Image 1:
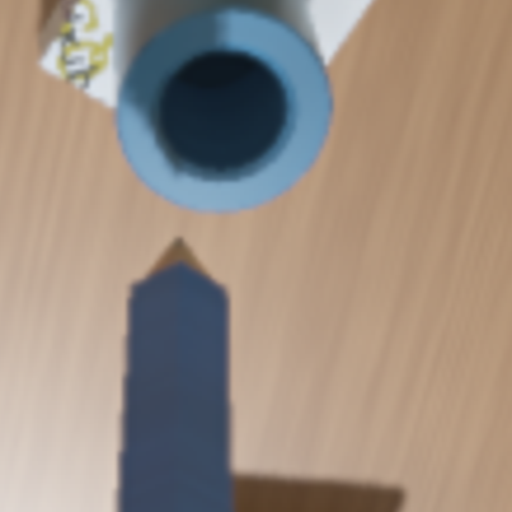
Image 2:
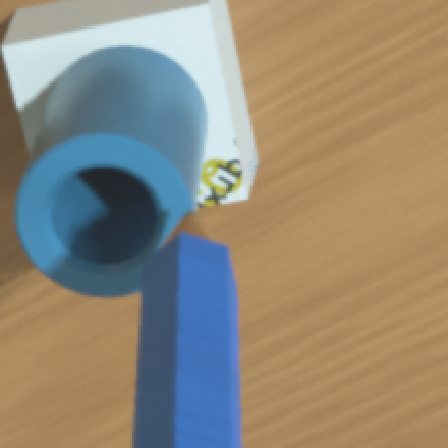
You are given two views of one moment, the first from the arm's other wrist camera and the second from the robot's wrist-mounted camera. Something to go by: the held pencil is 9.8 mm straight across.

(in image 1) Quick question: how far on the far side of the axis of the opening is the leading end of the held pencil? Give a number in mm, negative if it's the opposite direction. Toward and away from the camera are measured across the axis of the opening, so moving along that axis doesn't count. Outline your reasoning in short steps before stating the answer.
Image 1: leading end at [178, 242], opening at [223, 113]
Image 2: leading end at [191, 214], opening at [103, 219]
Let g be the gap along the axis, d the offset away from image 1's camera, and s the offset to the right in image 1
s ≈ -5.5 mm
In image 1 it looks 10.6 mm out along the axis: 0.34 g + 0.94 d + 0.04 s = 10.6
In image 2 it looks -2.6 mm out along the axis: 0.44 g - 0.82 d - 0.38 s = -2.6
Solving: g = 6.4 mm, d = 9.2 mm
Answer: 9.2
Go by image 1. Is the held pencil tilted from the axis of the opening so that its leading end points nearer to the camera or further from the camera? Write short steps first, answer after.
If it were straight, the held pencil would be seen about 23° from end-on
It's seen about 25° from end-on
Its back end leans 25 - 23 = 2° further from the camera, so its leading end points nearer to the camera
Answer: Nearer
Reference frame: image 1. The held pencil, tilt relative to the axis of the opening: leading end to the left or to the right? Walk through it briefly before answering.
Leading end at [178, 242]
30 mm back along its center line: [175, 400]
If it were straight, that would be at [192, 387]
The difference has a component of 18.6 px to the left
At about 12.6 px/mm, that's 18.6 / 12.6 = 1.5 mm
Its back end leans asin(1.5 / 30) = 3° that way, so its leading end points to the right
Answer: Right
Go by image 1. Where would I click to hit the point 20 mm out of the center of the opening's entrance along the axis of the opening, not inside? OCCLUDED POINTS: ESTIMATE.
[236, 194]
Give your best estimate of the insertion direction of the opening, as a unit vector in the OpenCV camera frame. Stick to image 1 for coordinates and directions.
[0.07, -0.53, 0.84]
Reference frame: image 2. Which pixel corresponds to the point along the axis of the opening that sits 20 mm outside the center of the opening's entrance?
[82, 304]
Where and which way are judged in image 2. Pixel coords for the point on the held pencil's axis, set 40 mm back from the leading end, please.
[188, 410]
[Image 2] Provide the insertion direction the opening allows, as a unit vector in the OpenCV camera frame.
[0.17, -0.56, 0.81]
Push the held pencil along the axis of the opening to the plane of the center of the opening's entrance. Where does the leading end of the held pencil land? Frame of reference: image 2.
[195, 188]
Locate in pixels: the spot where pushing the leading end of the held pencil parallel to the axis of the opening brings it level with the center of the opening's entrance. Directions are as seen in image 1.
[175, 215]
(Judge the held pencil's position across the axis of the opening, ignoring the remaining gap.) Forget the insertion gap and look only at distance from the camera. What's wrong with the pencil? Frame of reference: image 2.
Too close to the camera.
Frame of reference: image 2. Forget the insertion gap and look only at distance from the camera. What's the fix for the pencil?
Move it away from the camera.
